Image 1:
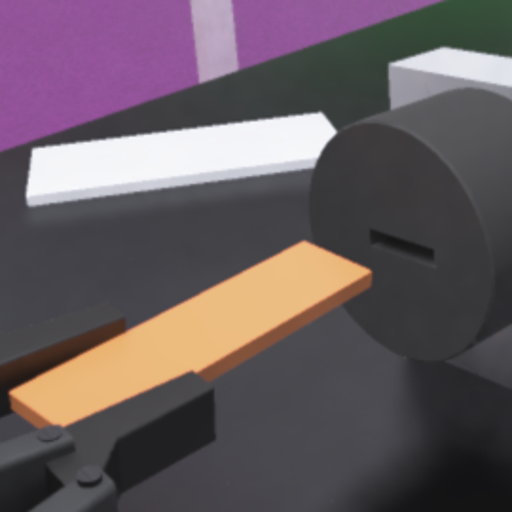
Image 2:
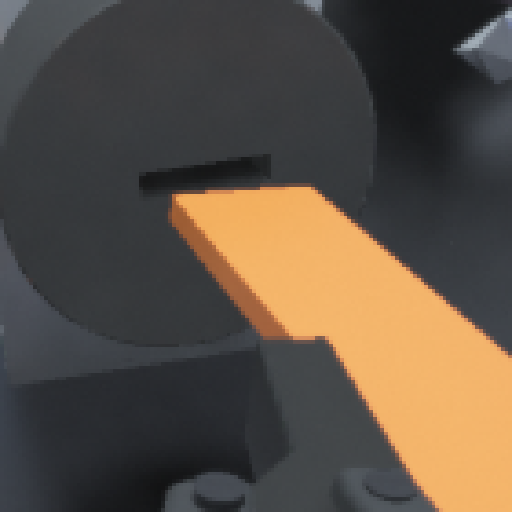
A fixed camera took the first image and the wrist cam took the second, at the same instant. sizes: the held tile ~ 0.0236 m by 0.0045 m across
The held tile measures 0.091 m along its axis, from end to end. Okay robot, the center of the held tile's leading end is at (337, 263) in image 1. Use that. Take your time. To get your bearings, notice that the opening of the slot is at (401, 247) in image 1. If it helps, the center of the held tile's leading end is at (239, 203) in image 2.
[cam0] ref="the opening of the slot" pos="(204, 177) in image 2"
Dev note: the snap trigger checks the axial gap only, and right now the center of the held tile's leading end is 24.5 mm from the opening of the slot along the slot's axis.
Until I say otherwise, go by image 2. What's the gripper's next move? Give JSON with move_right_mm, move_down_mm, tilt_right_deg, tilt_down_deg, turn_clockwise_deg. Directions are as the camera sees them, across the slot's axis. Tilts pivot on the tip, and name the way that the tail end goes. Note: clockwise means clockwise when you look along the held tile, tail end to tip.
{"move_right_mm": 0.5, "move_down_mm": 4.1, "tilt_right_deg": -5, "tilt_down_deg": 0, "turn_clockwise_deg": -7}
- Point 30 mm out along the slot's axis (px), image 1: (322, 284)
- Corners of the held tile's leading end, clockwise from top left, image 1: (304, 241), (371, 270), (371, 286), (304, 255)
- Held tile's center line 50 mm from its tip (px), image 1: (194, 341)
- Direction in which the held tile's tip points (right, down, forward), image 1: [0.65, -0.30, 0.70]
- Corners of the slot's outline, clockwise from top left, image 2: (138, 173), (270, 153), (270, 181), (140, 201)
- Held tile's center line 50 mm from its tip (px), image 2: (373, 340)
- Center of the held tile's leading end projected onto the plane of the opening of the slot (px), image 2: (204, 156)
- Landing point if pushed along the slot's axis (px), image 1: (400, 234)
